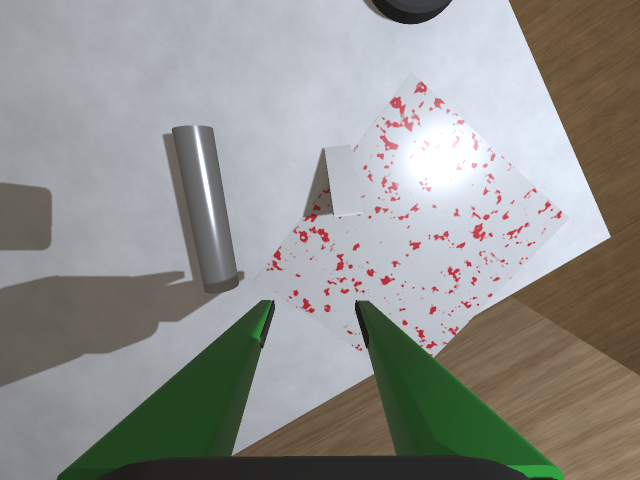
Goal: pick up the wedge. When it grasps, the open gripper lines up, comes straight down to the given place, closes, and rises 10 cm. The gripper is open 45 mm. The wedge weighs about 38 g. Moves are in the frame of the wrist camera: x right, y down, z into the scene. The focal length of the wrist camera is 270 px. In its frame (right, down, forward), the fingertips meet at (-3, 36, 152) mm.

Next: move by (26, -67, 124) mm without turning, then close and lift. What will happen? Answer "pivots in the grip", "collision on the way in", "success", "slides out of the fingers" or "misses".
success

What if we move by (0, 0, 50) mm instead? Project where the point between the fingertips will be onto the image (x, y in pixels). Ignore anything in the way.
(316, 288)

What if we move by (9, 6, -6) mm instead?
(331, 319)
